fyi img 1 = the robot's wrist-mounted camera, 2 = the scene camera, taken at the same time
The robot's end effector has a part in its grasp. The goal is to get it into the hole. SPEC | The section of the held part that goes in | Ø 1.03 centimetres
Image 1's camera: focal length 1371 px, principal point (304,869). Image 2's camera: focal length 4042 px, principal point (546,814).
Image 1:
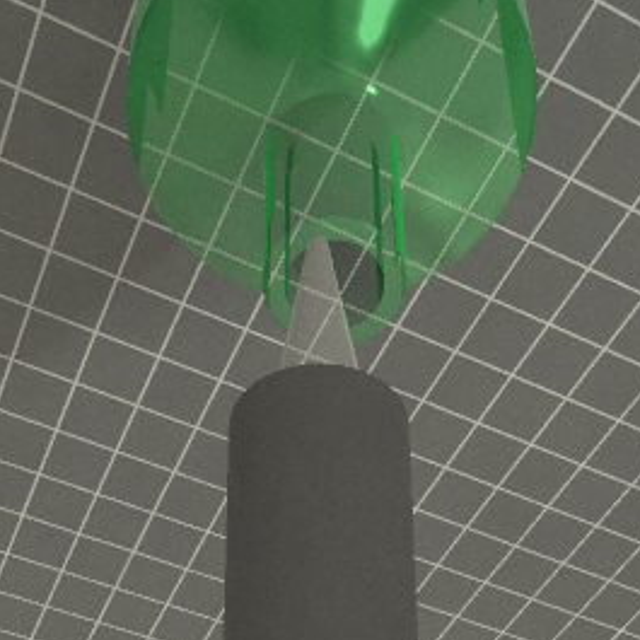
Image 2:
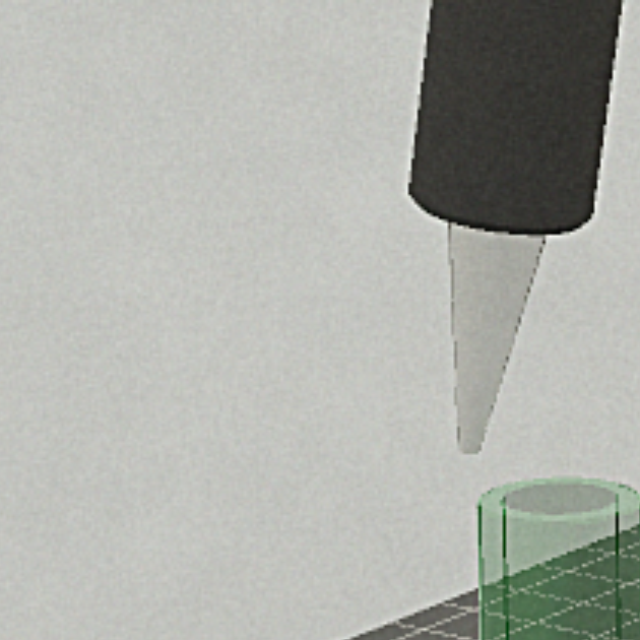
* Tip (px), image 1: (317,243)
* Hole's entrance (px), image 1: (334,286)
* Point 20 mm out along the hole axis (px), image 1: (336,402)
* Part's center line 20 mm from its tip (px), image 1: (318,388)
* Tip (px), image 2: (468,451)
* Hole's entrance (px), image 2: (559,498)
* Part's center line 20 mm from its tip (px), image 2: (494,255)
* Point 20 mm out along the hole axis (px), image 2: (555,300)
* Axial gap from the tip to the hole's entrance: 0.51 cm
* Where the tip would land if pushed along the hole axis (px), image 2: (470,500)
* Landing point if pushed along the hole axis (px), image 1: (317,215)
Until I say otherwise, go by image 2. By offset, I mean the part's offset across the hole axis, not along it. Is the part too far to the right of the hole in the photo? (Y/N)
N
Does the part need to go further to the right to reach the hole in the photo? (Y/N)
Y
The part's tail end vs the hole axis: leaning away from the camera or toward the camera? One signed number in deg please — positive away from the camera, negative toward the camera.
-2.0
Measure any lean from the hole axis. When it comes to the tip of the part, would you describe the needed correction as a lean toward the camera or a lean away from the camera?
Toward
